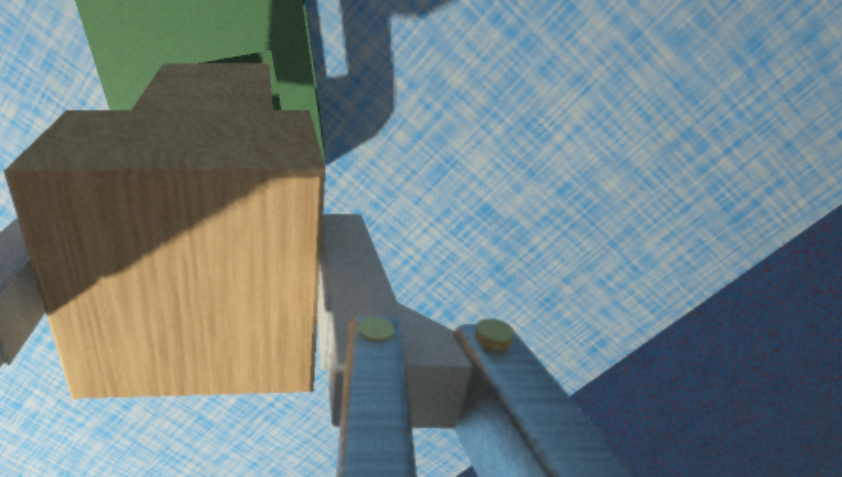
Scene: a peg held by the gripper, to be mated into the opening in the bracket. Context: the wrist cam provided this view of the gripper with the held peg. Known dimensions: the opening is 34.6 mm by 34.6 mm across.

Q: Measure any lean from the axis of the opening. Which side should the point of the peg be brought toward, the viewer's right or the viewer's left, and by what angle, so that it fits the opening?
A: The viewer's right, 5.8°
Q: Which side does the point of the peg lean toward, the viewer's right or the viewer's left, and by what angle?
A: The viewer's left, 5.8°
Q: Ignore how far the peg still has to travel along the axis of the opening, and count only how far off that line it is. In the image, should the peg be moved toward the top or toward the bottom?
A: Bottom
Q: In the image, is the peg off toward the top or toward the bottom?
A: Top
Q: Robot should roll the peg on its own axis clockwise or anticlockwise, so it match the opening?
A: anticlockwise
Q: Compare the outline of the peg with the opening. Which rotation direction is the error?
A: Clockwise
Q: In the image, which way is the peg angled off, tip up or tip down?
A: Tip up
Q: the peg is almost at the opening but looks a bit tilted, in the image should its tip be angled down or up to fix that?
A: its tip should be angled down.
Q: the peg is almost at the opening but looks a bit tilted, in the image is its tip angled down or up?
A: its tip is angled up.
